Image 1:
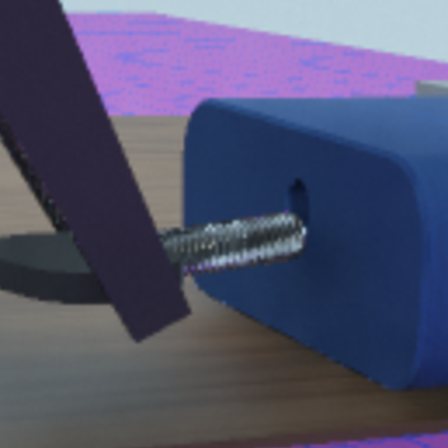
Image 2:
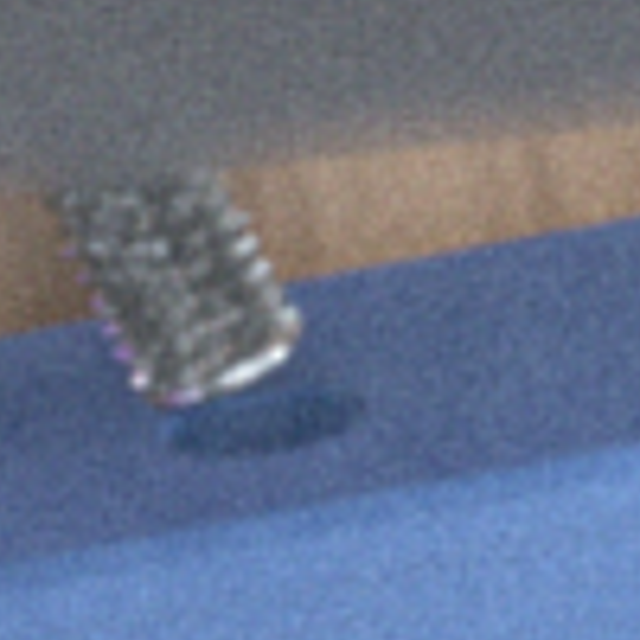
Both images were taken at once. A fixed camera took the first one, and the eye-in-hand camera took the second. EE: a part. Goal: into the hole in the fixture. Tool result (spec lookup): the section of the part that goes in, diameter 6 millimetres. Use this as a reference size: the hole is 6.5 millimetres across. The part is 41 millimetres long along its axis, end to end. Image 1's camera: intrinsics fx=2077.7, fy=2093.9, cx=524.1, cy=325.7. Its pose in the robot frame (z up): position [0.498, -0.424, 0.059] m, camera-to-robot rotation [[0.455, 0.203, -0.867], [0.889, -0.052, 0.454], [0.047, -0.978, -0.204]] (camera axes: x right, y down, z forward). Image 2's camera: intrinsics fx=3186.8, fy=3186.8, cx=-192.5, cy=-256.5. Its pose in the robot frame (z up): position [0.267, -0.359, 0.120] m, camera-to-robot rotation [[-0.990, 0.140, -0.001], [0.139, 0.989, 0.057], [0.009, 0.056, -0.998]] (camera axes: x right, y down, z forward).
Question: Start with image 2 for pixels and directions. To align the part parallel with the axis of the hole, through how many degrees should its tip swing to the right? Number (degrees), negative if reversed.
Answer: -16.7

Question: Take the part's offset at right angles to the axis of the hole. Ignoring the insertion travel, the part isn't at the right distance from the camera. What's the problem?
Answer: It's too far from the camera.

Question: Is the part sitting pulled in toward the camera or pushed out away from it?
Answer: Pushed out away from the camera, 3.6 mm.

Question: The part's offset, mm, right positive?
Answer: -0.8 mm
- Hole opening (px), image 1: [298, 205]
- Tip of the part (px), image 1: [292, 235]
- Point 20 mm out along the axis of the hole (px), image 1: [145, 211]
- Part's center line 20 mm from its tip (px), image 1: [162, 254]
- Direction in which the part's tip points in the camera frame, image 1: [0.69, -0.14, 0.71]
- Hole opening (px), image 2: [261, 422]
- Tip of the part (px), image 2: [225, 368]
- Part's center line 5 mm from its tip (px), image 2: [156, 235]
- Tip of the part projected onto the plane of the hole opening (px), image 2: [230, 395]
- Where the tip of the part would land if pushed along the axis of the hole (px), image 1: [298, 235]

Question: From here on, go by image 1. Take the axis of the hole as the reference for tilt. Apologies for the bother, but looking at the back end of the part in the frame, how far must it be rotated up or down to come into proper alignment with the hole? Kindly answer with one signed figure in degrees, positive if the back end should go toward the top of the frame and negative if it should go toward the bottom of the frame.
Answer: +4.4°

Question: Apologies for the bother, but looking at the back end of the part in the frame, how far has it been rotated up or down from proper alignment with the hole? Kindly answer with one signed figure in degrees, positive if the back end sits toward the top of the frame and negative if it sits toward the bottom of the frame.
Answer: -4.4°
